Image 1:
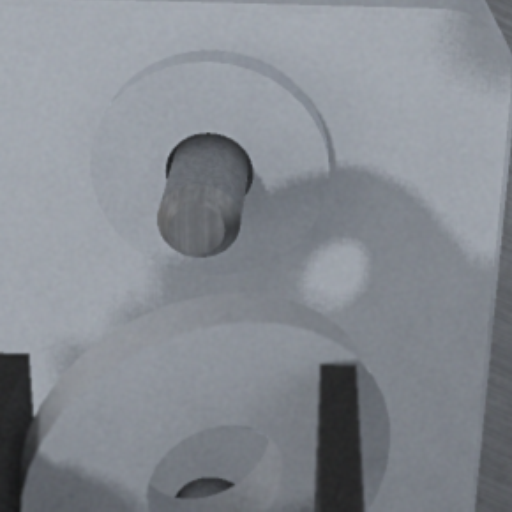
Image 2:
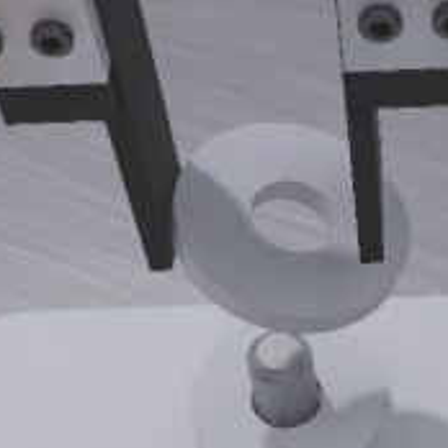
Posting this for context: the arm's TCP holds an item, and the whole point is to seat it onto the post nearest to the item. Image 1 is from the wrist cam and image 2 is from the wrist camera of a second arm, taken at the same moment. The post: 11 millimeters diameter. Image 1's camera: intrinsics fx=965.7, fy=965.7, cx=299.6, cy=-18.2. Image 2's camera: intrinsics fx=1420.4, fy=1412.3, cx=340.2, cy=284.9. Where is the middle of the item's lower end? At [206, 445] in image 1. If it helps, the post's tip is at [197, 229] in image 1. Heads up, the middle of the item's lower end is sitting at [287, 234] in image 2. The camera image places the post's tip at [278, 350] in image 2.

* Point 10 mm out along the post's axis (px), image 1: [186, 275]
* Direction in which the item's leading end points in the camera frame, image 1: [-0.29, -0.31, 0.91]
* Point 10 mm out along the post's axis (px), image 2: [271, 317]
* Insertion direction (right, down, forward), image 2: [0.07, 0.58, 0.82]
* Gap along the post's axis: 34 mm
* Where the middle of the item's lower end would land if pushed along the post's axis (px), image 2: [307, 359]
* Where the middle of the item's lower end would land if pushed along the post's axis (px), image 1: [235, 244]

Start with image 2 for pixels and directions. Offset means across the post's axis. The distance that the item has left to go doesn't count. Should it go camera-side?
No.

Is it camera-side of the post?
Yes.

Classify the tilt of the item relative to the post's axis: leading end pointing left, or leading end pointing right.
Left

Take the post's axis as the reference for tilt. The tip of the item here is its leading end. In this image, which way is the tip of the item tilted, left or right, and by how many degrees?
Left, 18 degrees

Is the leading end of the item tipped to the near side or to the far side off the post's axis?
Far side

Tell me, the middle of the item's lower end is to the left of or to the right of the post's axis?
Right

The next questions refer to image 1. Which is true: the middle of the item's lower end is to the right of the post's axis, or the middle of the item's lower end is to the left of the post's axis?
Right

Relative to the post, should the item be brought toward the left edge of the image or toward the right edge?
It should be brought toward the left edge.
